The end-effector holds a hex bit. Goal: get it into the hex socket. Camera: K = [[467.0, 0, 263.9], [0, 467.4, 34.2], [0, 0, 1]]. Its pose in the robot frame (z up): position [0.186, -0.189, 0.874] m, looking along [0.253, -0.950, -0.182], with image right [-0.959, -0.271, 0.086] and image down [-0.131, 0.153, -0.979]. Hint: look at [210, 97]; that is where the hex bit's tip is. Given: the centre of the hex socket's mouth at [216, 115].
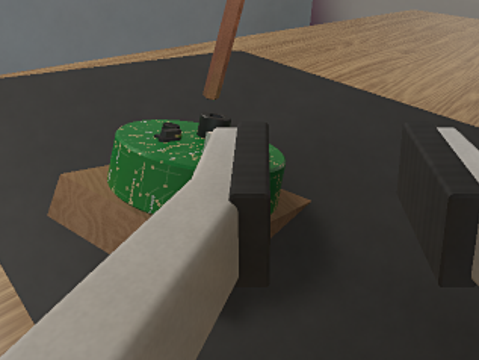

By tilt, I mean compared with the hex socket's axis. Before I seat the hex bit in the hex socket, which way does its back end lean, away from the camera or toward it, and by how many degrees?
Toward the camera, by 14 degrees.

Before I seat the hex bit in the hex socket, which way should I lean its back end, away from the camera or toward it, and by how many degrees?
Away from the camera, by 14 degrees.

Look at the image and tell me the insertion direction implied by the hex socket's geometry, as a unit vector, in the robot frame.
[0.06, 0.19, -0.98]

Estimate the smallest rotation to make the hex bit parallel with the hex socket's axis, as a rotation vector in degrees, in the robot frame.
[12, 8, 2]

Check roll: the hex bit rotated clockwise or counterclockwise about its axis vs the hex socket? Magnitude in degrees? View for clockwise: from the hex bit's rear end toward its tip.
Unclear from this view: somewhere between 7 degrees clockwise and 36 degrees counterclockwise. I'd look again from closer, or from another side.

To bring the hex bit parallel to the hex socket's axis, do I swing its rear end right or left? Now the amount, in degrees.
Left, 3 degrees

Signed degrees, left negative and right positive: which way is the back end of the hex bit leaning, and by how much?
+3°

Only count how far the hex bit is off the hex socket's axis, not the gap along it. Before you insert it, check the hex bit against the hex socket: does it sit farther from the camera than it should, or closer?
Closer

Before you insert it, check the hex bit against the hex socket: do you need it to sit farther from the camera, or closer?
Farther
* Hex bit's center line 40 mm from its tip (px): [233, 9]
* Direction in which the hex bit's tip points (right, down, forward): [-0.26, 0.93, 0.24]
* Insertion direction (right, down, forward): [-0.19, 0.98, 0.01]
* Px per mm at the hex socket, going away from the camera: 0.4
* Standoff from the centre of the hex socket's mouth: 9.8 mm
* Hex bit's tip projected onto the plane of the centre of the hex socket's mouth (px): [206, 119]
